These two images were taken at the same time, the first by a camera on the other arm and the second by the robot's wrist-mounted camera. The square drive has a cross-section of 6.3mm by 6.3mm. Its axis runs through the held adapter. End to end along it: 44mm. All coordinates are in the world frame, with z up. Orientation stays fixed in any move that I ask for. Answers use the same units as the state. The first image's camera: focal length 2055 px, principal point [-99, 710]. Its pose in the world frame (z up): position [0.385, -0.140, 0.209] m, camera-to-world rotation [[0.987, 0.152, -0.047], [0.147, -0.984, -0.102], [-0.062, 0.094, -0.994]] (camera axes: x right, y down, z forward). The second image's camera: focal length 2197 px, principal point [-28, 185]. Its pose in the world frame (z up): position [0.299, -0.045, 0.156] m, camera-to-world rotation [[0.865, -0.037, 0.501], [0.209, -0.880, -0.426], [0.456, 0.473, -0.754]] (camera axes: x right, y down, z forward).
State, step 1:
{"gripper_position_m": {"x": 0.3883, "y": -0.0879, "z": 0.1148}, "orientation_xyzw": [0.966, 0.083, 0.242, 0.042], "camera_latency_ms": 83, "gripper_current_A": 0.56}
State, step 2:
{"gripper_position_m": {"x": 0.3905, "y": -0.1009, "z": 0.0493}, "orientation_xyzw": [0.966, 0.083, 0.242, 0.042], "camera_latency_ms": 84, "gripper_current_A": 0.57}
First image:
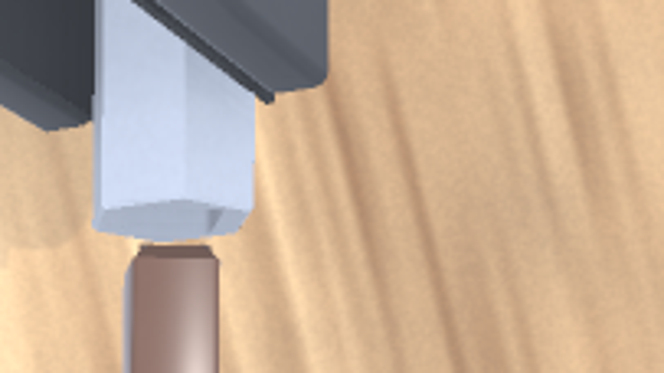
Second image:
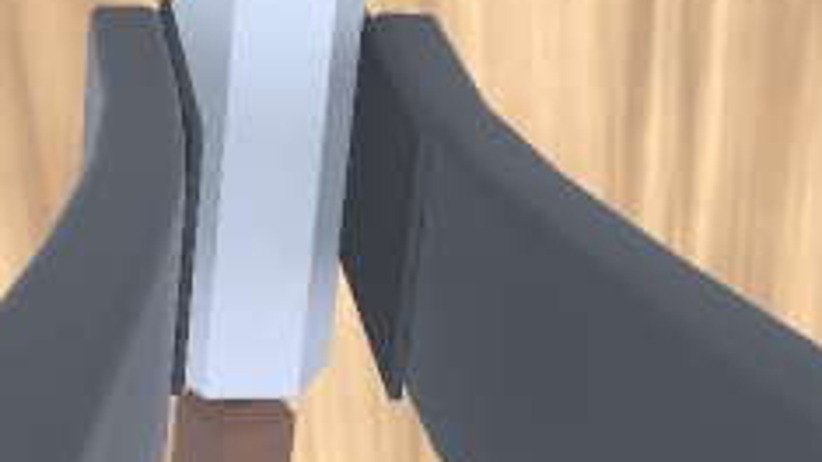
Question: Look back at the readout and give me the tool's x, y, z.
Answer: {"x": 0.3905, "y": -0.1009, "z": 0.0493}
